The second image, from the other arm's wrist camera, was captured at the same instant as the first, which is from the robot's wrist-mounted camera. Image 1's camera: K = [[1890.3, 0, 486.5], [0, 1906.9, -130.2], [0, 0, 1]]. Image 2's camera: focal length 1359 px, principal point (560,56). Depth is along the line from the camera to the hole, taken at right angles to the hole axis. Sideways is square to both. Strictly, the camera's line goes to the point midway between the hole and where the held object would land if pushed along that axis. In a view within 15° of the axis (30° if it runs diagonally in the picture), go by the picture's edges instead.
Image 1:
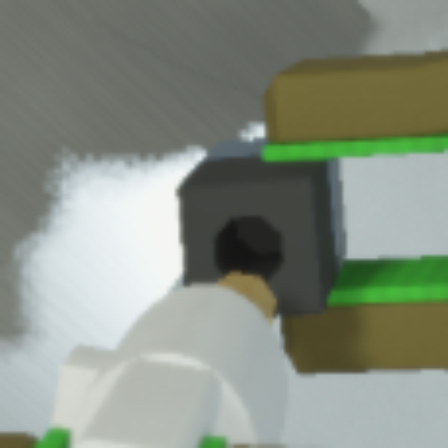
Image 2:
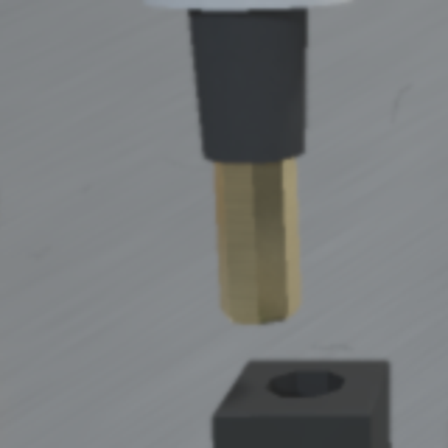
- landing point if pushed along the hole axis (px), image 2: (263,383)
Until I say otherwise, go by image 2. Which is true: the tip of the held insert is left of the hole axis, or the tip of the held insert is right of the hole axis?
left
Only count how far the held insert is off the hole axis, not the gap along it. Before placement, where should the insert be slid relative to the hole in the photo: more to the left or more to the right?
It should be slid more to the right.
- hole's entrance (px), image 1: (248,251)
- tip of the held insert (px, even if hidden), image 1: (241,306)
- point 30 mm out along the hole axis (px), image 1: (200,326)
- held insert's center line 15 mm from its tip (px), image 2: (254,160)
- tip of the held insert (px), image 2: (261,314)
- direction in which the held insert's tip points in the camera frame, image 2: [0.01, 0.99, 0.13]
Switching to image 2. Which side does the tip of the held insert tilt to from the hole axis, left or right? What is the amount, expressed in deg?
1° right
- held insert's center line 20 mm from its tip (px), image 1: (213,364)
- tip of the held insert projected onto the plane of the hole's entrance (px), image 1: (250,290)
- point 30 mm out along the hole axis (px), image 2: (298,73)
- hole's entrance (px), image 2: (305,383)
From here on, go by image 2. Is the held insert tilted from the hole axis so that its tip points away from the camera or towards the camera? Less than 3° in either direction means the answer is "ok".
ok
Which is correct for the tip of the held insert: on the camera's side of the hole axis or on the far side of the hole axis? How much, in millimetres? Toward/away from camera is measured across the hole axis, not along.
1 mm to the far side
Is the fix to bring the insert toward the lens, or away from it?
Toward the lens, 1 mm.
